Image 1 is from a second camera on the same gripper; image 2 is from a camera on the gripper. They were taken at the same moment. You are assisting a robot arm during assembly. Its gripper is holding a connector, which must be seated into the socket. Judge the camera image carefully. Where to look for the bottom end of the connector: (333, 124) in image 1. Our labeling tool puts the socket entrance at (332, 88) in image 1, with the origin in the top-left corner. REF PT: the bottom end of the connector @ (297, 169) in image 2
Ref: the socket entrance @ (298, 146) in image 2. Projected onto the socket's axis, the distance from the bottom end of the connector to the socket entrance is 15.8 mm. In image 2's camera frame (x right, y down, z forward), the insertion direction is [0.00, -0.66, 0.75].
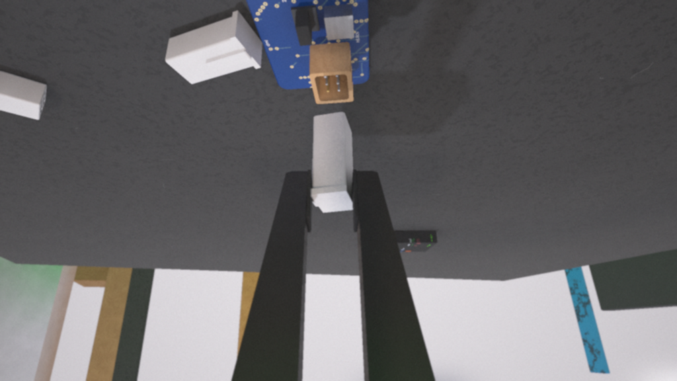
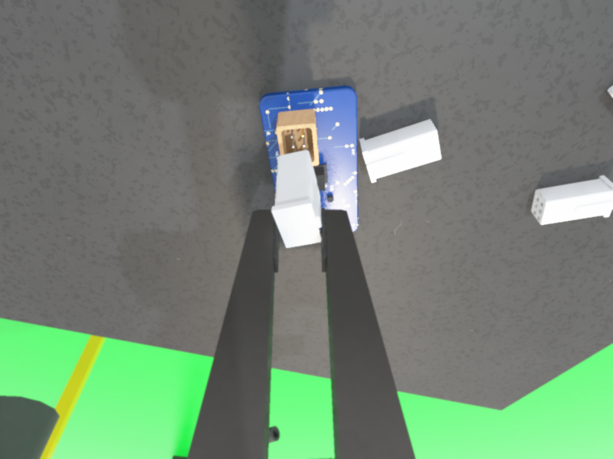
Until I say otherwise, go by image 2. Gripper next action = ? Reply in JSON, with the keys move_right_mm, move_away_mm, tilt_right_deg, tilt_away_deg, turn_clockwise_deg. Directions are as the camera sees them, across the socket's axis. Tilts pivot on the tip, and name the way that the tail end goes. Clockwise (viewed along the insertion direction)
{"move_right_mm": 0.0, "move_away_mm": -0.1, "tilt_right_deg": -1, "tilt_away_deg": -2, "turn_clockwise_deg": 8}
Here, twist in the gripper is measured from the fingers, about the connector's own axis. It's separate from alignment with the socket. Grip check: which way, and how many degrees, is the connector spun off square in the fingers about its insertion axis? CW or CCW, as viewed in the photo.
CCW 14°
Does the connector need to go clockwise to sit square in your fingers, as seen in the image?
Yes
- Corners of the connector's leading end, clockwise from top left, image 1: (312, 115), (344, 110), (352, 133), (323, 137)
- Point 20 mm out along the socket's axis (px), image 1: (333, 135)
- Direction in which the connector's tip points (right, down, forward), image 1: [-0.01, -0.91, 0.41]
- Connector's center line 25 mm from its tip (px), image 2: (297, 216)
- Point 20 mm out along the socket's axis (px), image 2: (297, 175)
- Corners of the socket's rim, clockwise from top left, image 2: (280, 130), (311, 127), (315, 162), (285, 164)
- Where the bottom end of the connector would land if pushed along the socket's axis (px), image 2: (298, 147)
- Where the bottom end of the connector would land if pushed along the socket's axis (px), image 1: (332, 88)
